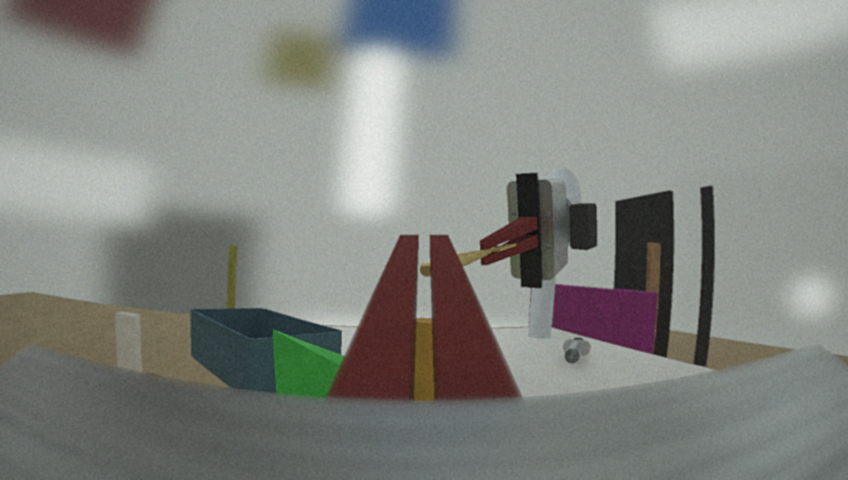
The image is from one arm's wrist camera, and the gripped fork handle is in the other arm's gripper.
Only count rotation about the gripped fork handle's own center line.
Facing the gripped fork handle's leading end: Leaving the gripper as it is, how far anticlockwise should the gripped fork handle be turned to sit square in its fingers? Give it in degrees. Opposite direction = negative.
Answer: -6
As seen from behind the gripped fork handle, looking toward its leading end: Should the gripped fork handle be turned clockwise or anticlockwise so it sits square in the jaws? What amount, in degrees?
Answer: Anticlockwise, 6°
